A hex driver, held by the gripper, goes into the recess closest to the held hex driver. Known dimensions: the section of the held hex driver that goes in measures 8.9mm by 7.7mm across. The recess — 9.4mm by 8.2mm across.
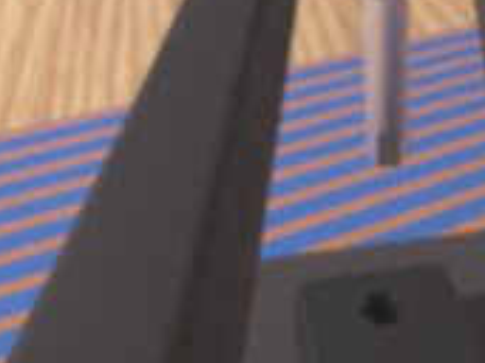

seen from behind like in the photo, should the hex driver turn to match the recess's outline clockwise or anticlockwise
anticlockwise
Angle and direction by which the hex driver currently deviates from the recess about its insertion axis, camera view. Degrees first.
13.9° clockwise
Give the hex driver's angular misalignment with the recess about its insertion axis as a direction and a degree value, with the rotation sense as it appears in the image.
clockwise 13.9 deg
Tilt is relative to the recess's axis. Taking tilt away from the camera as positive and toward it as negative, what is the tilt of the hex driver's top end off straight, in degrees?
-11.0°
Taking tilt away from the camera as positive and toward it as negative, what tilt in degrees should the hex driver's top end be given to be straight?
+11.0°
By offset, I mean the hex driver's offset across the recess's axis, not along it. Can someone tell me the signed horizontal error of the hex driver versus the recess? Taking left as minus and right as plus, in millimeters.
-1.2 mm
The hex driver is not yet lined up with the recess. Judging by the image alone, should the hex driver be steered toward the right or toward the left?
Toward the right
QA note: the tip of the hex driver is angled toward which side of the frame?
Right
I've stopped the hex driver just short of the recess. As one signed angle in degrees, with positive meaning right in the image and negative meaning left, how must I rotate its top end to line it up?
3.7°
